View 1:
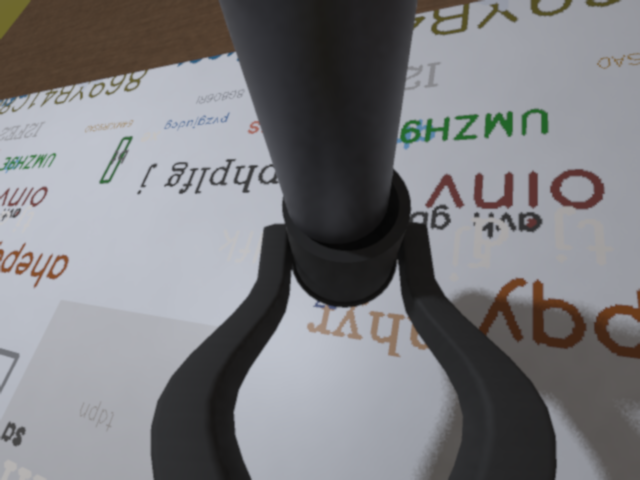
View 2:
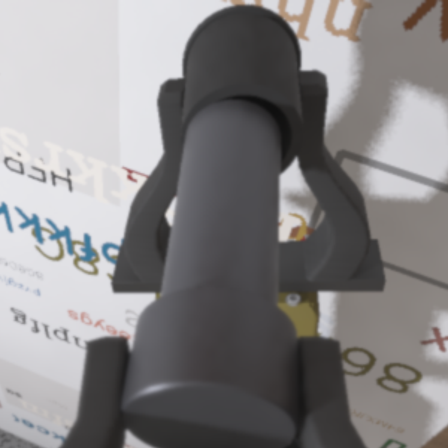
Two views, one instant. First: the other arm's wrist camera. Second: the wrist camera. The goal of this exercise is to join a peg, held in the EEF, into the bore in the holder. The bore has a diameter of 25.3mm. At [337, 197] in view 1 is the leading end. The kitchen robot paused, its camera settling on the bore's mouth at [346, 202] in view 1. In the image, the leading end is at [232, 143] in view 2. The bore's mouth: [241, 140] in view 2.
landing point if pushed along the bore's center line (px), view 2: [232, 139]
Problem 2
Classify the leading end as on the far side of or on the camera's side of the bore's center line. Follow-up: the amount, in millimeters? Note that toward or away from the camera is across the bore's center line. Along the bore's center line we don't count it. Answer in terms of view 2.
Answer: camera's side, 0.4 mm
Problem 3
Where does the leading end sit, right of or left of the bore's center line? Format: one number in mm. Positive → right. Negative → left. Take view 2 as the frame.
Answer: -2.1
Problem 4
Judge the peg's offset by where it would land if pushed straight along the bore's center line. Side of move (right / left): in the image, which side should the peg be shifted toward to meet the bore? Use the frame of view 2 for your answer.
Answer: Right
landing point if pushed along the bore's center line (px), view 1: [337, 200]
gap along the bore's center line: 1.4 mm
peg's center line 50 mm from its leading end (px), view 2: [219, 299]
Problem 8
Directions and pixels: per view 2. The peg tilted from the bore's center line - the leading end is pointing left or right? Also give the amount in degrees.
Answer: right, 3 deg
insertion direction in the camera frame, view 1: [0.04, 0.43, 0.90]
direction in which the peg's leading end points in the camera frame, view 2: [0.11, -0.84, 0.53]
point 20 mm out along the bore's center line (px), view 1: [348, 148]
